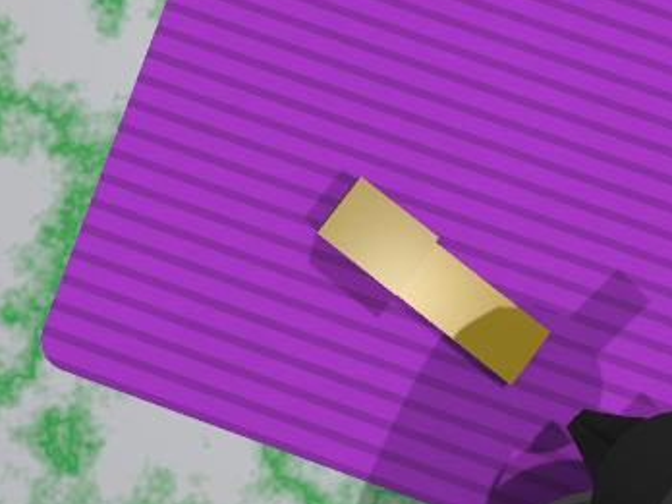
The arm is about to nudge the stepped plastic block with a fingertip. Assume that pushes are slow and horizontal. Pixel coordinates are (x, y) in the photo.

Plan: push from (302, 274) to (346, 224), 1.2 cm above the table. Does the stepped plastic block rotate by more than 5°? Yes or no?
Yes
